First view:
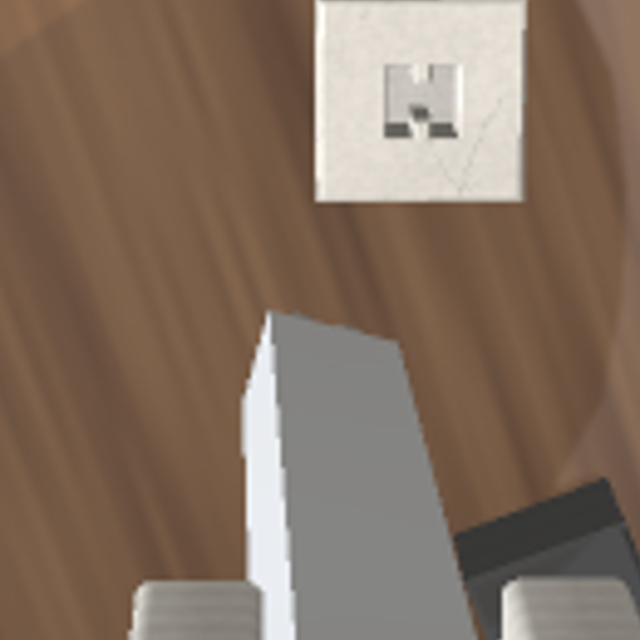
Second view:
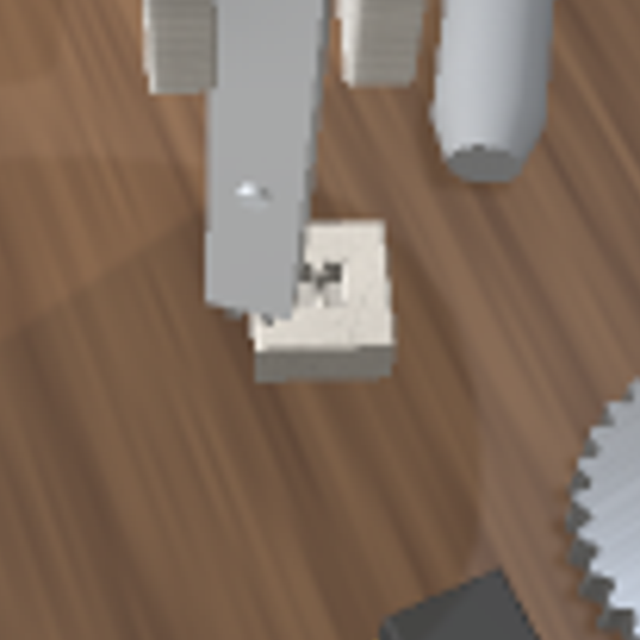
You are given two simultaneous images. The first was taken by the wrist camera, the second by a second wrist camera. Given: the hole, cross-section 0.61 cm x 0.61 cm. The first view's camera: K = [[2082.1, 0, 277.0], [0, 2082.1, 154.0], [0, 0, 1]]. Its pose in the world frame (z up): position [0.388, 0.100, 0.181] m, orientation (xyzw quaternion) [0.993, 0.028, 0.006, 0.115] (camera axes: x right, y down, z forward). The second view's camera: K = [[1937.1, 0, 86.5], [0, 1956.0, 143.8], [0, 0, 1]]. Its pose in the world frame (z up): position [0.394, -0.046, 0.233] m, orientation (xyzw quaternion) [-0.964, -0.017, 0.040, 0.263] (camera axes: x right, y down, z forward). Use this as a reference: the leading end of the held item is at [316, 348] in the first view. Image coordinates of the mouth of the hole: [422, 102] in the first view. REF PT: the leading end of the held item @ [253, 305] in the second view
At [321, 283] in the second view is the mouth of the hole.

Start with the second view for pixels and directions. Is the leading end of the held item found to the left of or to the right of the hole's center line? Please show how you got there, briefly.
Tip at [253, 305], hole at [321, 283]
Gap along the axis ≈ 23.0 mm
Pushed straight in, it lands at [252, 387]
Its miss has a component of 63.5 px left
Scale that way ≈ 8.01 px/mm
Offset = 63.5 / 8.01 = 7.9 mm
Answer: Left
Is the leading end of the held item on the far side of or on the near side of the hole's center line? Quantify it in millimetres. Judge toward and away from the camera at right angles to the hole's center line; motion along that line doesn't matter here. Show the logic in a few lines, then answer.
The second view: tip at [253, 305], hole at [321, 283]
The first view: tip at [316, 348], hole at [422, 102]
Let g be the gap along the axis, d the offset away from the second view's camera, and s the offset to the right in the second view
s ≈ -7.9 mm
In the second view it looks -3.2 mm out along the axis: 0.45 g + 0.89 d + 0.03 s = -3.2
In the first view it looks 14.5 mm out along the axis: 0.22 g - 0.88 d + 0.43 s = 14.5
Solving: g = 22.5 mm, d = -14.7 mm
Answer: Near side, 14.7 mm
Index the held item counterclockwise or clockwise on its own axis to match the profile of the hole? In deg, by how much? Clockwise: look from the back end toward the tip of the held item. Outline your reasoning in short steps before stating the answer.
Across its tip, its midline runs from [236, 301] to [270, 309]
Matched to the hole, that would run from [236, 305] to [270, 305]
So it's rolled about 15° clockwise
Answer: Counterclockwise, 15°
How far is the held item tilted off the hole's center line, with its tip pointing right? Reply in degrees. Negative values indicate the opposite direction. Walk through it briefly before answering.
Tip at [253, 305]
50 mm back along its center line: [268, 63]
If it were straight, that would be at [257, 63]
The difference has a component of 11.6 px right
At about 10.98 px/mm, that's 11.6 / 10.98 = 1.1 mm
Its back end leans asin(1.1 / 50) = 1° that way, so its tip points left
Answer: -1
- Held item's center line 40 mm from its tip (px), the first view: [349, 575]
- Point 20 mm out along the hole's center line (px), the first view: [442, 156]
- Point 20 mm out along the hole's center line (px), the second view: [327, 206]
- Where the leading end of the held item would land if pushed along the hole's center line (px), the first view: [310, 262]
